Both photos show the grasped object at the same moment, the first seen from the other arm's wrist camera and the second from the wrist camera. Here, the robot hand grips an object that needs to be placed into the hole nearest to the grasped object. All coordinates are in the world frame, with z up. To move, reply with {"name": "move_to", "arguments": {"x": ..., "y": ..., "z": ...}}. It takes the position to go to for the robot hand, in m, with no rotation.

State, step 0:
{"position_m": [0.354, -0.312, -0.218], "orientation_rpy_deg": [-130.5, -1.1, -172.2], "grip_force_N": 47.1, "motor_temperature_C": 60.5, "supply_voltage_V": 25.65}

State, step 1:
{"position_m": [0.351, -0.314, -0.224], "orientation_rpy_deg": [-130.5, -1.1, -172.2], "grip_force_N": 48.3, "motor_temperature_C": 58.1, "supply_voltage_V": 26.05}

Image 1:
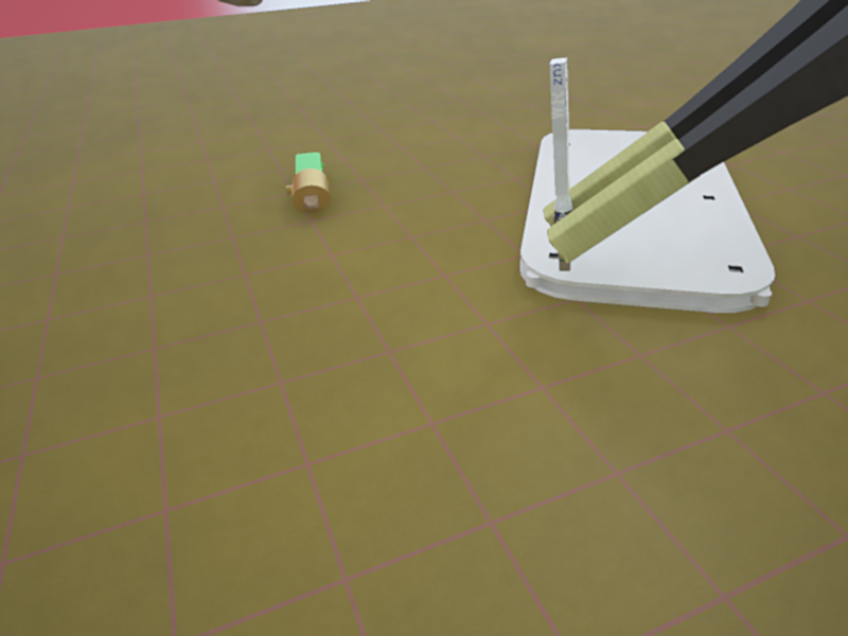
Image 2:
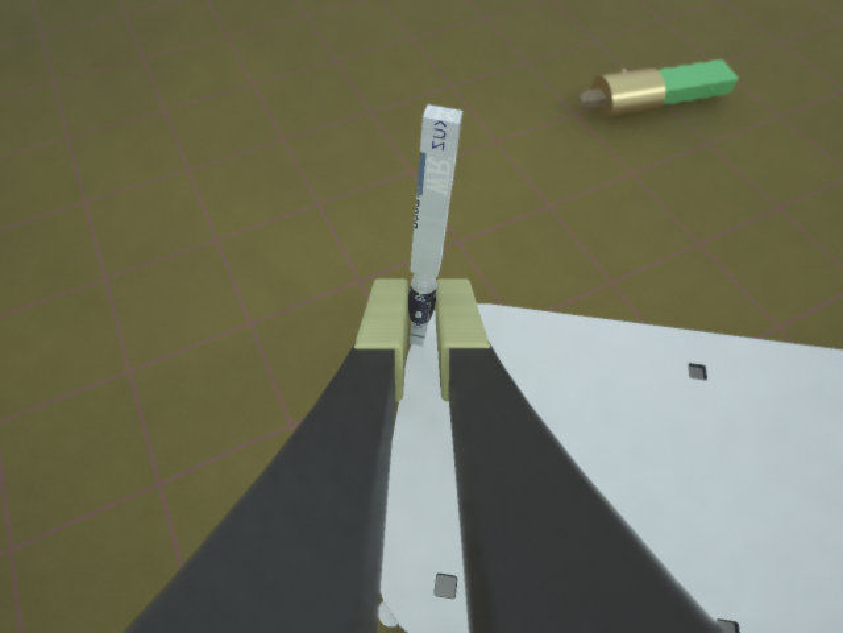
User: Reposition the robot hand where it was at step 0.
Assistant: {"name": "move_to", "arguments": {"x": 0.354, "y": -0.312, "z": -0.218}}

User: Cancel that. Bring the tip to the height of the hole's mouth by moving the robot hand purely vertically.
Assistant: {"name": "move_to", "arguments": {"x": 0.351, "y": -0.314, "z": -0.227}}
